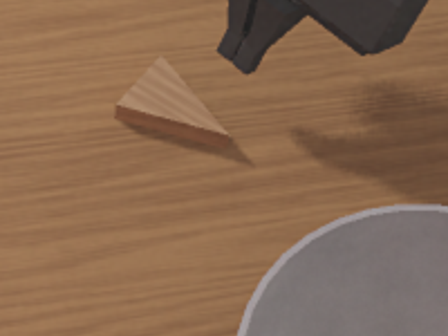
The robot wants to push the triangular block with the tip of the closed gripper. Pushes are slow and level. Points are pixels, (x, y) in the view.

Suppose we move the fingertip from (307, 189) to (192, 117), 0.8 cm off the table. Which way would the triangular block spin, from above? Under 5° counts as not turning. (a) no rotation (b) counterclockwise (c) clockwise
a
